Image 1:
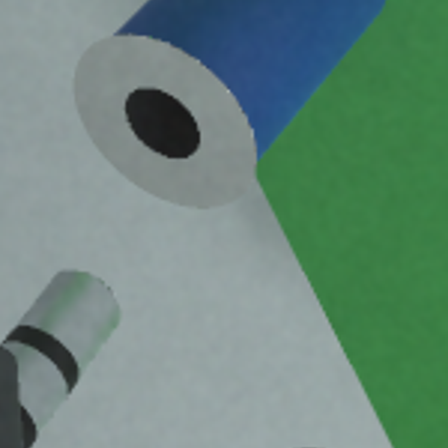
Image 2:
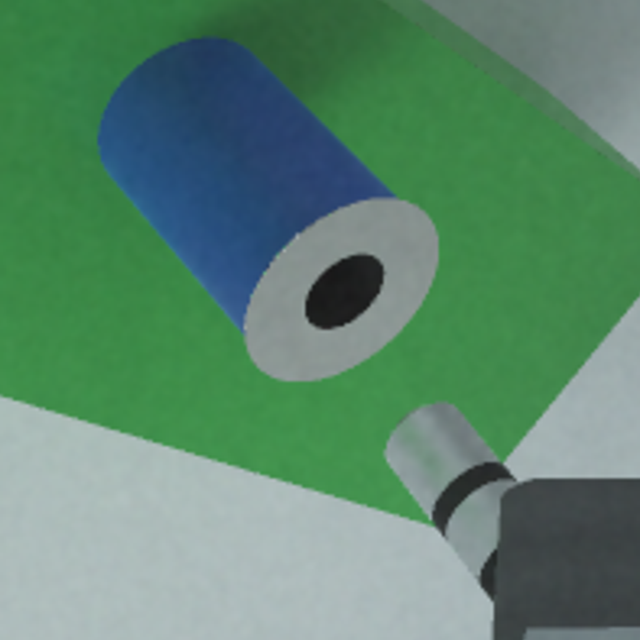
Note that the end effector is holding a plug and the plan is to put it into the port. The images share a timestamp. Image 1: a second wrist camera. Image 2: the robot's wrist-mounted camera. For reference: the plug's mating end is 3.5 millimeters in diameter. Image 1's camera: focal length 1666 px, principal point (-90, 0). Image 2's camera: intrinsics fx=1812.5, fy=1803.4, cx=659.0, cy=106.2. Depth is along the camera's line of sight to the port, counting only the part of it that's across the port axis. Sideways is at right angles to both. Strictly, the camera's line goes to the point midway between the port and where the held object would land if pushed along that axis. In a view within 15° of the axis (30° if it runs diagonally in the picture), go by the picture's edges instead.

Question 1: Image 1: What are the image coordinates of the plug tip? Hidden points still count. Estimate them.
(92, 292)
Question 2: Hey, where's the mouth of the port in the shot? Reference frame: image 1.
(162, 123)
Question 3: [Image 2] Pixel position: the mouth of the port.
(344, 291)
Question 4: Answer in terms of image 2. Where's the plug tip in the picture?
(417, 428)
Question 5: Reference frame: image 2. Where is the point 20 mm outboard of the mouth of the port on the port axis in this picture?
(619, 591)
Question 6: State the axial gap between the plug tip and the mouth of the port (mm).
9.6
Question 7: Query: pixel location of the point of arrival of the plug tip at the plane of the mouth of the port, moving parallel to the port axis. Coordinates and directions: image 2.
(295, 291)
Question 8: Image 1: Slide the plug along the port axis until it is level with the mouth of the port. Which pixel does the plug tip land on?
(200, 166)
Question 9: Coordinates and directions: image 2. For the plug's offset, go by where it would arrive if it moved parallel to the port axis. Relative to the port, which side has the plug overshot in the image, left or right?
Left
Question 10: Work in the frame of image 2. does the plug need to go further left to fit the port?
no
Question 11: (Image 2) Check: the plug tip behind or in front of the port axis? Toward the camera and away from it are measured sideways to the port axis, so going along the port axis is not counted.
In front
